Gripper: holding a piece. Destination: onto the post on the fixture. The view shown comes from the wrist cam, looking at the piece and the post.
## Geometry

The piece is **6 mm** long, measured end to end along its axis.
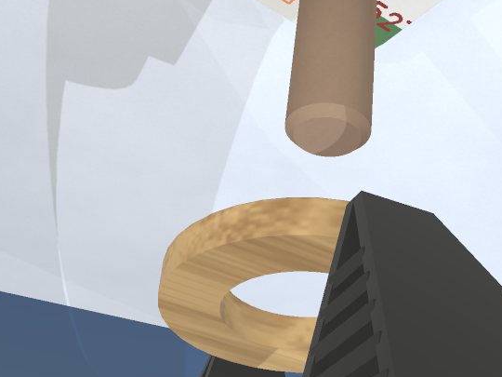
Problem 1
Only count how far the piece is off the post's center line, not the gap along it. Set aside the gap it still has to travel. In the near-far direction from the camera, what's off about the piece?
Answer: It's too near the camera.

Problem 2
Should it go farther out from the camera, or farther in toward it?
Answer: Farther out from the camera, 4 mm.

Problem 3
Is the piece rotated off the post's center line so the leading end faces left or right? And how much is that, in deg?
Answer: 3 degrees left

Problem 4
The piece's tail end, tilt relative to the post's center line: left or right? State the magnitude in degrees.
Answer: 3 degrees right

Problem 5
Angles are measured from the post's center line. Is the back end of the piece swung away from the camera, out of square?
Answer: No

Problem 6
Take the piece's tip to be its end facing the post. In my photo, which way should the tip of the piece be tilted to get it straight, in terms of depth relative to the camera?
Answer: Toward the camera

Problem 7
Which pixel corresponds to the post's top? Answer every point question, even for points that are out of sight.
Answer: (327, 137)

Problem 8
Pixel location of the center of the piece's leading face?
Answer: (305, 279)

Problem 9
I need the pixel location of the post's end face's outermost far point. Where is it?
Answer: (325, 156)

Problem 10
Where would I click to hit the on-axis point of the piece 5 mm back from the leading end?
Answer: (305, 311)

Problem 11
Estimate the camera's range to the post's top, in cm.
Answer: 12.4 cm

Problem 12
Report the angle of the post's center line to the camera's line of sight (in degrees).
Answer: 54

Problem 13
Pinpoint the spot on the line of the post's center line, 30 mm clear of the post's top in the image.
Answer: (313, 308)

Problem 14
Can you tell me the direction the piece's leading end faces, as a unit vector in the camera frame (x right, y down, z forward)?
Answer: [0.04, -0.80, 0.59]

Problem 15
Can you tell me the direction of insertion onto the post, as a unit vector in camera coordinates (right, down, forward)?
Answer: [0.10, -0.85, 0.52]

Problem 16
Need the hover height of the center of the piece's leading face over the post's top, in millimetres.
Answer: 27

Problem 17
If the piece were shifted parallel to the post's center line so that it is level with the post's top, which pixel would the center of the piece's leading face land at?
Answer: (319, 123)

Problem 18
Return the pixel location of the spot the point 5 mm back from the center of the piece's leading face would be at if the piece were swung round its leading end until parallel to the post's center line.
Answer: (303, 312)

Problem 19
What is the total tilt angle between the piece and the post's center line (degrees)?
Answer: 6
